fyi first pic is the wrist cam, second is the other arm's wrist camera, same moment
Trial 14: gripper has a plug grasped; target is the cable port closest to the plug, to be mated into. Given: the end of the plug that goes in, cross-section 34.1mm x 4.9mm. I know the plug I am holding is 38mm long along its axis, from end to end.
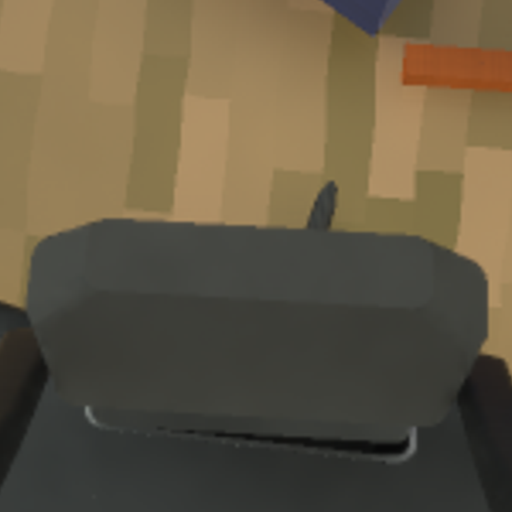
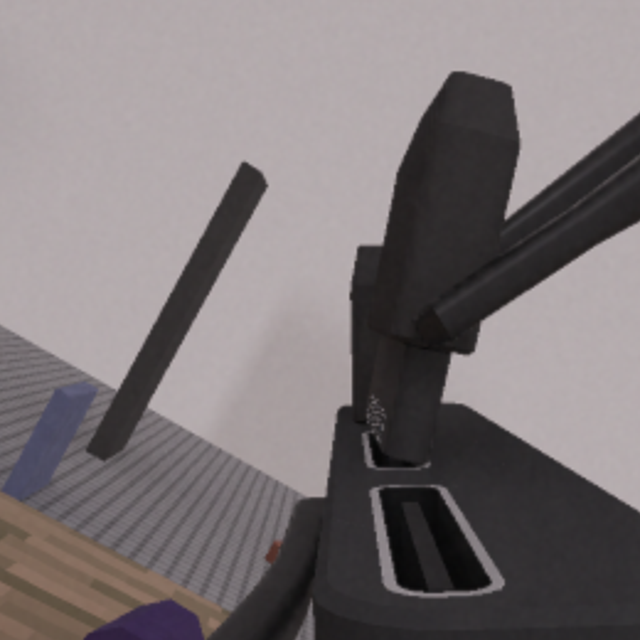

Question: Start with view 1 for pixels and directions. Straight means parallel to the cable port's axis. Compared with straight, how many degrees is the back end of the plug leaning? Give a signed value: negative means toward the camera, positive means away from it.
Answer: -13°
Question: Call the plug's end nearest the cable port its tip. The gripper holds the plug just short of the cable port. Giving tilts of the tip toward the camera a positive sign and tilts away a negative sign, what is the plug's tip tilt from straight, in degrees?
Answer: -13°
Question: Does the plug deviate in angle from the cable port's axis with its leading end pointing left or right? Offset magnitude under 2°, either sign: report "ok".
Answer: ok
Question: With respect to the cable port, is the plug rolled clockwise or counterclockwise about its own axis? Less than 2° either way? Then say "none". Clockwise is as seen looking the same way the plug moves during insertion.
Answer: counterclockwise
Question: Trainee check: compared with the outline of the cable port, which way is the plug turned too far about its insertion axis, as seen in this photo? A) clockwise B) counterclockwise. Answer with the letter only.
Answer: B
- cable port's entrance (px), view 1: (251, 418)
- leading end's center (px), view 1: (250, 412)
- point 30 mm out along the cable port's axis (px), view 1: (274, 248)
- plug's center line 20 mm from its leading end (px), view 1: (254, 345)
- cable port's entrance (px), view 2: (391, 447)
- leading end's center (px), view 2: (391, 437)
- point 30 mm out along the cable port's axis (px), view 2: (388, 187)
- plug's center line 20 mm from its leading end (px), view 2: (426, 270)
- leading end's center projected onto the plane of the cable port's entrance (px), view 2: (392, 447)
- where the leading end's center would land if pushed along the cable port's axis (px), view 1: (250, 418)
